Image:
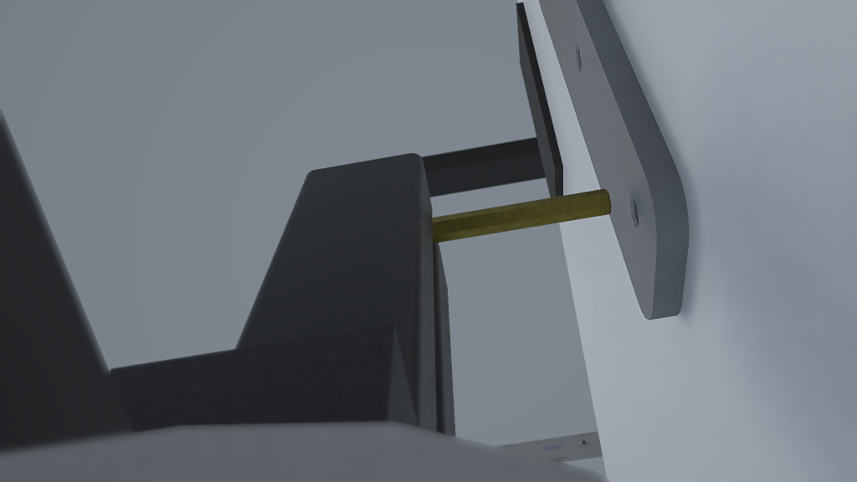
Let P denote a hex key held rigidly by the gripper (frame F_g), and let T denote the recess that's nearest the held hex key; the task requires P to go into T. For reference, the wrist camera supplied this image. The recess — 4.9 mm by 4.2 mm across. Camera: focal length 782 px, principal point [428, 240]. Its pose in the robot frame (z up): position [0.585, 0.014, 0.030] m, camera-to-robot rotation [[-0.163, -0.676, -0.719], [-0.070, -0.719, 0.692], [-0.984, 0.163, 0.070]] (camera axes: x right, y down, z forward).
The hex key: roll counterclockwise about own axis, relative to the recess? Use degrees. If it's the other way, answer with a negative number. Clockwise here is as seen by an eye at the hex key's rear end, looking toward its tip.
22.2

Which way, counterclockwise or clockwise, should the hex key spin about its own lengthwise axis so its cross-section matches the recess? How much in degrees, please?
clockwise, 22.2 degrees

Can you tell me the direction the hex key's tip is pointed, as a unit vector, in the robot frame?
[0.00, 0.00, -1.00]

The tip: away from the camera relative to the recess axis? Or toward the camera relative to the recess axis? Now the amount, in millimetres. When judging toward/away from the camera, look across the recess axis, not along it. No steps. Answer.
away, 1 mm

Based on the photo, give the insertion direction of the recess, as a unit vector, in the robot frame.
[0.00, 0.00, -1.00]
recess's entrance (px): [634, 211]
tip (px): [608, 201]
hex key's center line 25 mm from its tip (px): [456, 226]
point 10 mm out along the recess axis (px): [572, 221]
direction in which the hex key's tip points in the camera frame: [0.98, -0.16, -0.07]
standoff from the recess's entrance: 4 mm
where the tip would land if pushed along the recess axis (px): [630, 197]
